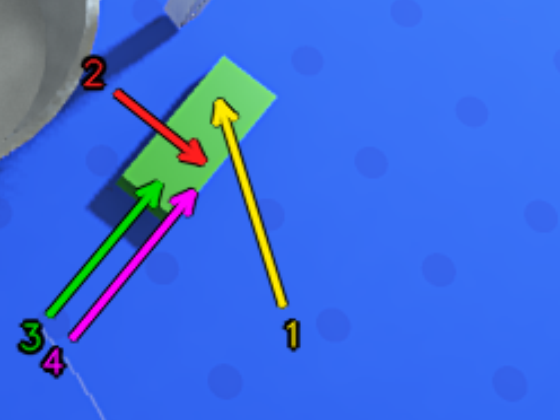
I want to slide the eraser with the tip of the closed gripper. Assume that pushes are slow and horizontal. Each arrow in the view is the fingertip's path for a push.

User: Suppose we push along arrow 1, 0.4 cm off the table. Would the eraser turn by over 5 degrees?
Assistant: Yes
